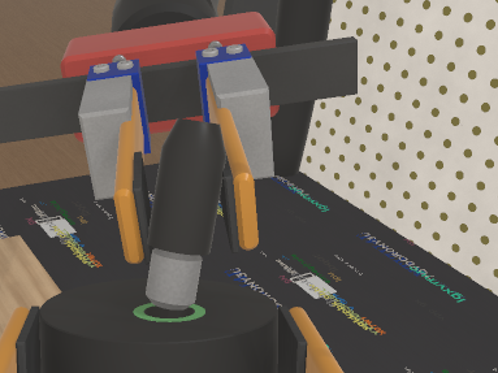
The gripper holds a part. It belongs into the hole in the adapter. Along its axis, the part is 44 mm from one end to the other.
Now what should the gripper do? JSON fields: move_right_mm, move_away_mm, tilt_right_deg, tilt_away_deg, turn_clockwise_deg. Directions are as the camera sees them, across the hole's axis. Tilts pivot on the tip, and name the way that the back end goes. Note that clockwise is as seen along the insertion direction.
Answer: {"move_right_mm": 0.0, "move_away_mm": 2.1, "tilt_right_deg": -10, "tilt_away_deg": 0, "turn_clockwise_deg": 0}
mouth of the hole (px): [169, 311]
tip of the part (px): [169, 304]
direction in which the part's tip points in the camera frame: [-0.15, 0.98, 0.13]
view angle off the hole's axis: 74°
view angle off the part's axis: 75°
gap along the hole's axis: 2.2 mm
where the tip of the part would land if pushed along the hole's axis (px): [169, 313]
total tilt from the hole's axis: 10°
